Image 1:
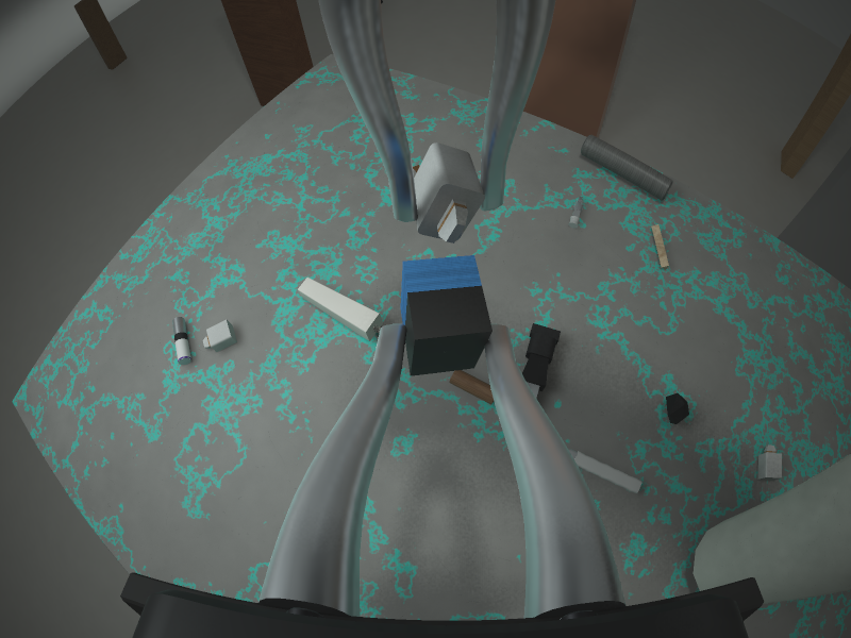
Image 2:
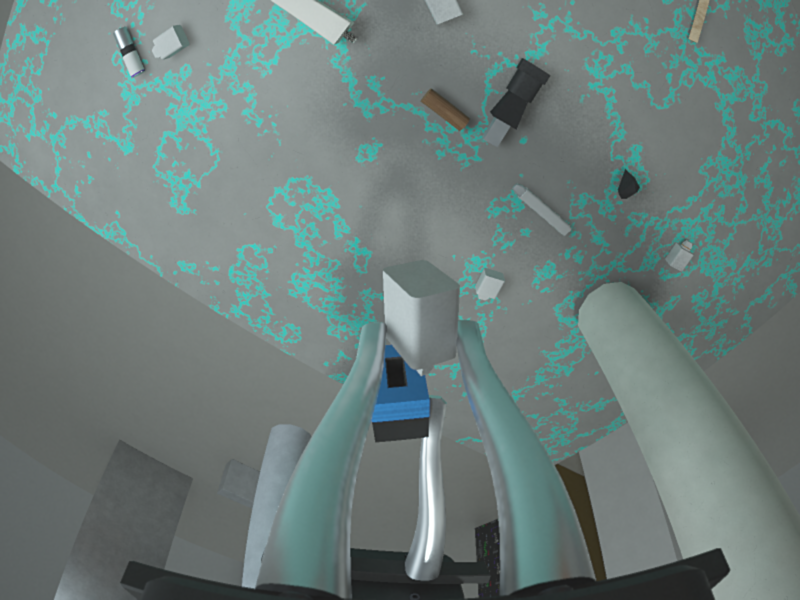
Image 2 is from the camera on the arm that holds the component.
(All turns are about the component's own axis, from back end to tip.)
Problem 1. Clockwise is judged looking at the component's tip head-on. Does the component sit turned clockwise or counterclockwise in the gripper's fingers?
Clockwise
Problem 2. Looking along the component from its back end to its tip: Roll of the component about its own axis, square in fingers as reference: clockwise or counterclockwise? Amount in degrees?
Counterclockwise, 27 deg
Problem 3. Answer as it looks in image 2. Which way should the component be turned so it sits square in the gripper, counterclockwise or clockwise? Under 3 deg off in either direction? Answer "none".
Clockwise
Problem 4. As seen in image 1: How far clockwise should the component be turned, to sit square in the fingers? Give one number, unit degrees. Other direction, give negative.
-27
